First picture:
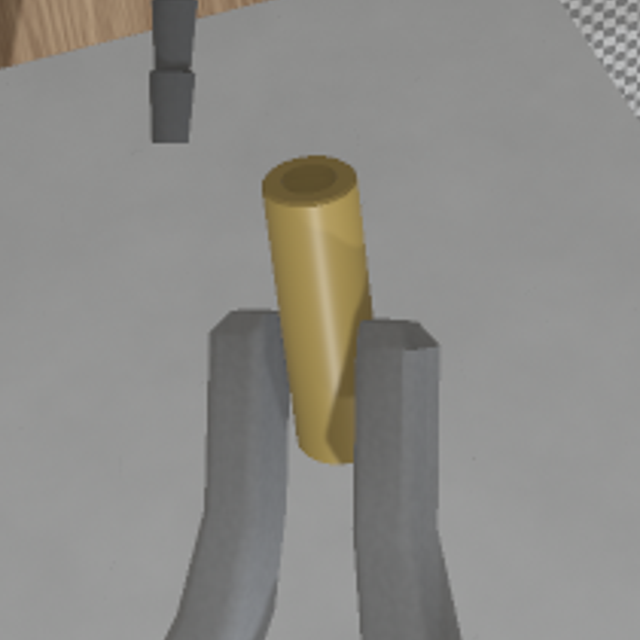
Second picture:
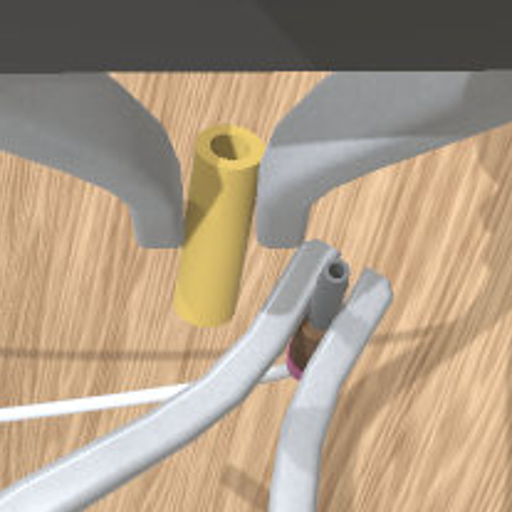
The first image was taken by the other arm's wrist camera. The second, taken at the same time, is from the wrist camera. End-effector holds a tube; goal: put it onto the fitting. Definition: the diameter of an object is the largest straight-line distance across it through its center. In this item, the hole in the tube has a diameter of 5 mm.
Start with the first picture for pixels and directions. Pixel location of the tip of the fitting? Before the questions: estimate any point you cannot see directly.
[170, 143]
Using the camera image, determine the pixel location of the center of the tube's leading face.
[308, 178]
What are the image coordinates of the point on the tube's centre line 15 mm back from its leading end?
[326, 318]
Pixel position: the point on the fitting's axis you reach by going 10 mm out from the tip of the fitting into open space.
[166, 247]
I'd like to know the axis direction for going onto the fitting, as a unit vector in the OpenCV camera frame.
[0.03, -0.99, 0.13]
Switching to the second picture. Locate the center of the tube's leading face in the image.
[204, 306]
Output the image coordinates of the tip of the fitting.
[336, 270]
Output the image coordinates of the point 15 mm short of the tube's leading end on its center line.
[217, 225]
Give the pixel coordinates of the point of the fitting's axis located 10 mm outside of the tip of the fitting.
[342, 251]
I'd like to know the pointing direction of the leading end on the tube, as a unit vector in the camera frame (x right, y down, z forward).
[-0.12, 0.72, 0.68]
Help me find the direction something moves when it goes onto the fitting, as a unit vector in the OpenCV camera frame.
[0.00, 0.27, 0.96]
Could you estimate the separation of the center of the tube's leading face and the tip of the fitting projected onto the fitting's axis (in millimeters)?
3.0
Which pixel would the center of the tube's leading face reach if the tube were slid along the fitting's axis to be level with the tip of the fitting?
[204, 310]
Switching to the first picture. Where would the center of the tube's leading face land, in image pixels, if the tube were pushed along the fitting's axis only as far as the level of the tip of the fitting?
[309, 145]
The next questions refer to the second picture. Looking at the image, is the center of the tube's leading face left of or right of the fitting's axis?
left
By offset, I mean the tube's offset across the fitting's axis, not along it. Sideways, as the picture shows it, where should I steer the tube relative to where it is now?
Further right
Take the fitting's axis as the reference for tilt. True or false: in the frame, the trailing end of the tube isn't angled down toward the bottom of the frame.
True
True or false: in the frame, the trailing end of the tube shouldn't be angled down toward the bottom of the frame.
False
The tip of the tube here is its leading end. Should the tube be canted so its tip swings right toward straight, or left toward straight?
Right
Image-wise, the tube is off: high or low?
Low
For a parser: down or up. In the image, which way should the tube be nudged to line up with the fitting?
up
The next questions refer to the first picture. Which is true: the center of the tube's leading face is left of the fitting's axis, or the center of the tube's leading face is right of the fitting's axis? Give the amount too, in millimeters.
13.0 mm right
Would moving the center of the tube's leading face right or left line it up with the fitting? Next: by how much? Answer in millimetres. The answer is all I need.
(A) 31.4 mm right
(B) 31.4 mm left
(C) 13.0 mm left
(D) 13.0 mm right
C
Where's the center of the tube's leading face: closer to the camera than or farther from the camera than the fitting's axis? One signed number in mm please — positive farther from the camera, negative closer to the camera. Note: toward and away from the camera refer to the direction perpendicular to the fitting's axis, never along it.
-14.1
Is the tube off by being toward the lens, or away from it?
Toward the lens, 14.1 mm.
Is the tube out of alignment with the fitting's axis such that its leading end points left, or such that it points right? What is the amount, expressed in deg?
8.6° left
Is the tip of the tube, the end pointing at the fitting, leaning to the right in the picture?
No
